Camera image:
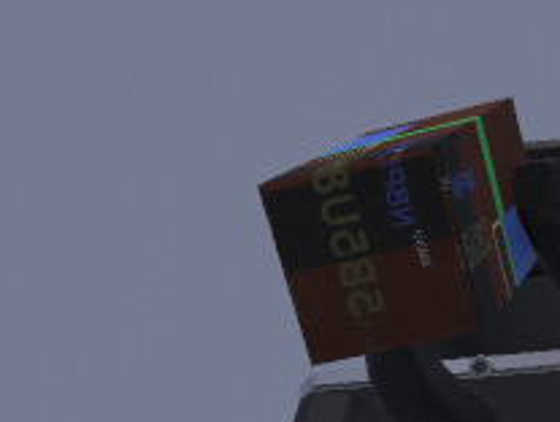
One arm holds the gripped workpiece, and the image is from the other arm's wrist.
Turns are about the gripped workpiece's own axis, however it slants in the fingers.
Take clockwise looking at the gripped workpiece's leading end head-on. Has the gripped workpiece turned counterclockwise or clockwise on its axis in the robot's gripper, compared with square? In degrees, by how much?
6 degrees counterclockwise
